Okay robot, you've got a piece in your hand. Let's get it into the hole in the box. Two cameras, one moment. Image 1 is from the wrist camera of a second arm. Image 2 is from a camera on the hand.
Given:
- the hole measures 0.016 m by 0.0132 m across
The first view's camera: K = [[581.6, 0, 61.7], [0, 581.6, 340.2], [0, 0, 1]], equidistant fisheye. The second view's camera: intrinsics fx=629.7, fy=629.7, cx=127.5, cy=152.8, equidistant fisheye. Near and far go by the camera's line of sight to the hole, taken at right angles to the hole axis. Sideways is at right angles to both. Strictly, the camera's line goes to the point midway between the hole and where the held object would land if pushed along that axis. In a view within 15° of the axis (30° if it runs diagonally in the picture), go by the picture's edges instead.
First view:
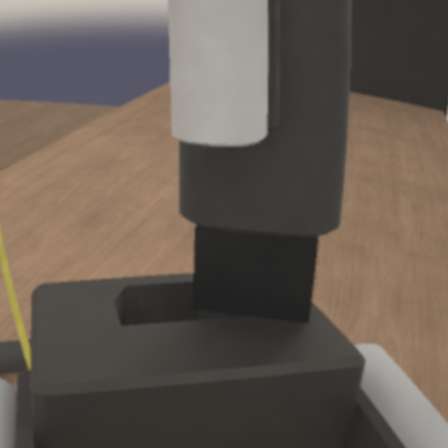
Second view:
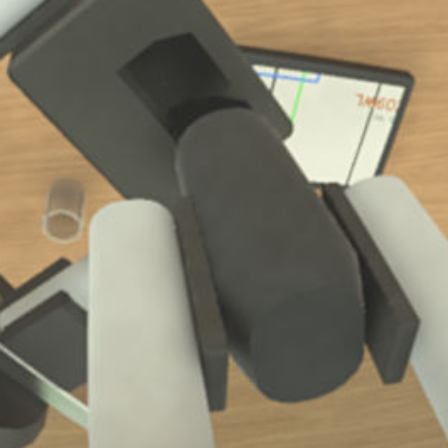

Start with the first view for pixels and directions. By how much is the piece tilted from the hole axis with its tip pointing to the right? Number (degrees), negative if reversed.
0

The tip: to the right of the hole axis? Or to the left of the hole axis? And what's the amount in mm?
right, 11.7 mm

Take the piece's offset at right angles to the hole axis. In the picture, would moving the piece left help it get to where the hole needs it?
Yes

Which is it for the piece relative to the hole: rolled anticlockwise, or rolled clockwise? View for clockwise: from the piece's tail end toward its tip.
clockwise
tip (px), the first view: (254, 297)
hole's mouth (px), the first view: (171, 301)
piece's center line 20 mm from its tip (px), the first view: (262, 157)
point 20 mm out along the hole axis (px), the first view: (171, 159)
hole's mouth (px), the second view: (178, 83)
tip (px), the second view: (215, 139)
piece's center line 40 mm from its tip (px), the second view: (284, 292)
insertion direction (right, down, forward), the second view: [-0.09, -0.44, 0.89]
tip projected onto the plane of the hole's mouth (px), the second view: (214, 138)
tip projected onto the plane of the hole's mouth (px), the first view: (254, 299)

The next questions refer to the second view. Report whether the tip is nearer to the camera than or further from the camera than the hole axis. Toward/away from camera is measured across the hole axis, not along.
further
